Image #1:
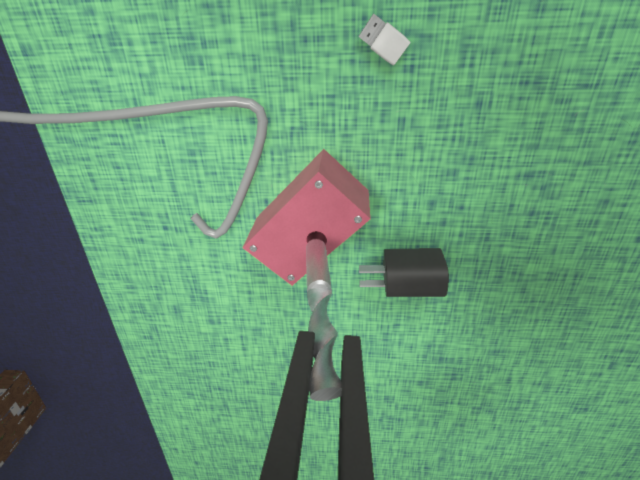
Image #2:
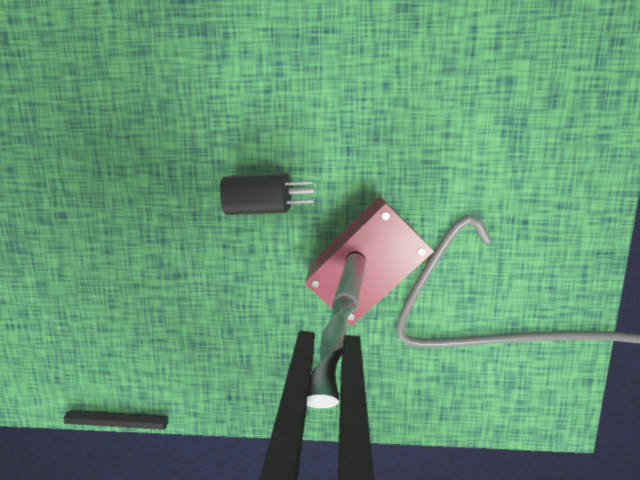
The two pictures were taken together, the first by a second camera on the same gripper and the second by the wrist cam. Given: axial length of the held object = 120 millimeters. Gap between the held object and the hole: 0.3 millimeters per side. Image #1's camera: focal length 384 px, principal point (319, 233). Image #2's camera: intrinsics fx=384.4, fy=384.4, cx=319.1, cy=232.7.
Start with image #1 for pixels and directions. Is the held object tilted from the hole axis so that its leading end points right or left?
Left

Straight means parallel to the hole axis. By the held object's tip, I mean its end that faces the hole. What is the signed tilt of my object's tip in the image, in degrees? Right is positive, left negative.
-6°

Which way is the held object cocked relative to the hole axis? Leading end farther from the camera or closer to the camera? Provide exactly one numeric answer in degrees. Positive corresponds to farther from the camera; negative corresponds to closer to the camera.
+9

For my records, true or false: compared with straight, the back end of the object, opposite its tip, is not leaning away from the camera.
True

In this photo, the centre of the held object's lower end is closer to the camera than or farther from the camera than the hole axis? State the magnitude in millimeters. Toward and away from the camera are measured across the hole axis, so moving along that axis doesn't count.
1.3 mm farther

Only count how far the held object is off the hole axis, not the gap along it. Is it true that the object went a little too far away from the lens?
Yes
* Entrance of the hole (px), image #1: (316, 240)
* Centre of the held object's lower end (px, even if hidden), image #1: (315, 247)
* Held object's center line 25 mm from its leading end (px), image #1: (317, 265)
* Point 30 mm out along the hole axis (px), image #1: (312, 266)
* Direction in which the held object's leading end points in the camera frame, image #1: [-0.04, -0.38, 0.92]
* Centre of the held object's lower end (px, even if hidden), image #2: (355, 261)
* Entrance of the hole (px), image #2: (355, 260)
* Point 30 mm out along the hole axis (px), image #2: (357, 275)
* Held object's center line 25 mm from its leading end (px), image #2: (351, 279)
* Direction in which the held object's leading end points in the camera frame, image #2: [0.19, -0.33, 0.92]
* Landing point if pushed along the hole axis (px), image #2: (355, 258)
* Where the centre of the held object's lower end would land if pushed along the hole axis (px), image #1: (316, 241)
